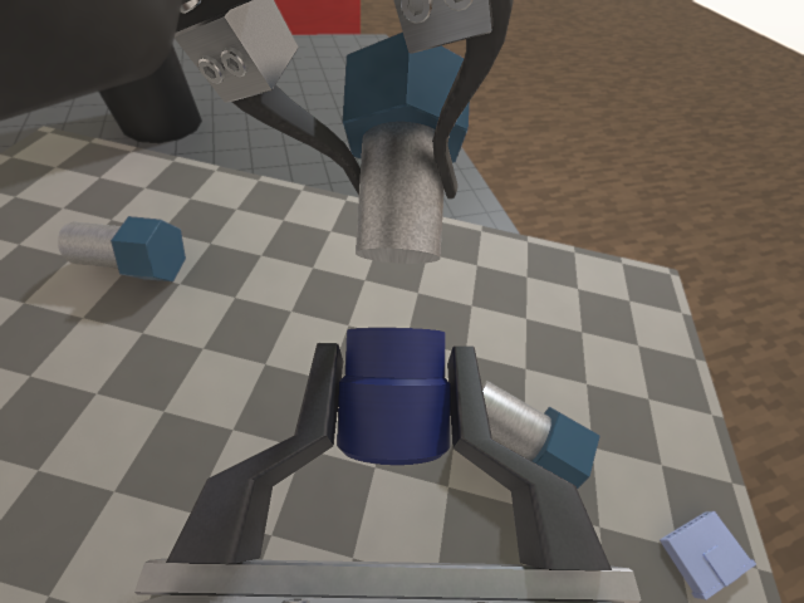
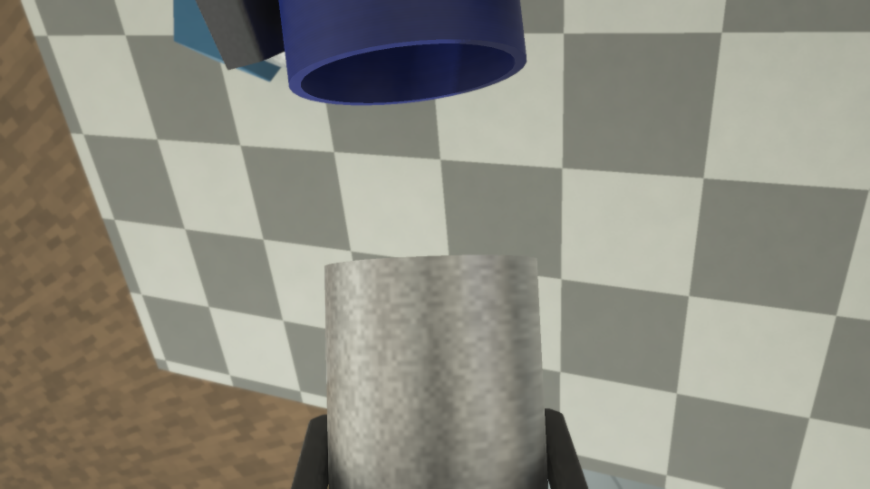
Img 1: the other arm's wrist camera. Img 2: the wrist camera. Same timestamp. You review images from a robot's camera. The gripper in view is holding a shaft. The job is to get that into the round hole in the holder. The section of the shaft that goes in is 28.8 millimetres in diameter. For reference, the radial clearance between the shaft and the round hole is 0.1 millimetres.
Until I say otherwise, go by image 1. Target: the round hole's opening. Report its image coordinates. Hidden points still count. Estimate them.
(396, 331)

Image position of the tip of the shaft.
(397, 256)

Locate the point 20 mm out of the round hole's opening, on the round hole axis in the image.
(397, 272)

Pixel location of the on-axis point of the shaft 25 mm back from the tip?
(402, 184)

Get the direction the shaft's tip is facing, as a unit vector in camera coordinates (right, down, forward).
[-0.06, 1.00, -0.02]

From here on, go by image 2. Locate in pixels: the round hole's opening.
(408, 77)

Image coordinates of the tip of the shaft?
(430, 263)

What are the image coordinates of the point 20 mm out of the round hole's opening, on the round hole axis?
(425, 223)

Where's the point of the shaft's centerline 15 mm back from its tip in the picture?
(434, 375)

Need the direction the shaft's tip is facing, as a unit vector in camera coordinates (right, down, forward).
[-0.03, -1.00, 0.09]

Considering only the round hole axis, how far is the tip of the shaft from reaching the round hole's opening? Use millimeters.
26 mm

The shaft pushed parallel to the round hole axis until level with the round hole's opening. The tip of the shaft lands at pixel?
(409, 77)

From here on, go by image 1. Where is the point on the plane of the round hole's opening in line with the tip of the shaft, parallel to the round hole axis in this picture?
(396, 331)

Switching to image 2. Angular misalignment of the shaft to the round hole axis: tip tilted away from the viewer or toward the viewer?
Away

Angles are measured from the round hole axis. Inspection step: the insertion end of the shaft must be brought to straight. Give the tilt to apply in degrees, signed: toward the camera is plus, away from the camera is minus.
6°

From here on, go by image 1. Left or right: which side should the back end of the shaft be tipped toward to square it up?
Left

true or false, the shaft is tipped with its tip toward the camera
false

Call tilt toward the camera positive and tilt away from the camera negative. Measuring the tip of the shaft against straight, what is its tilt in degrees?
-7°
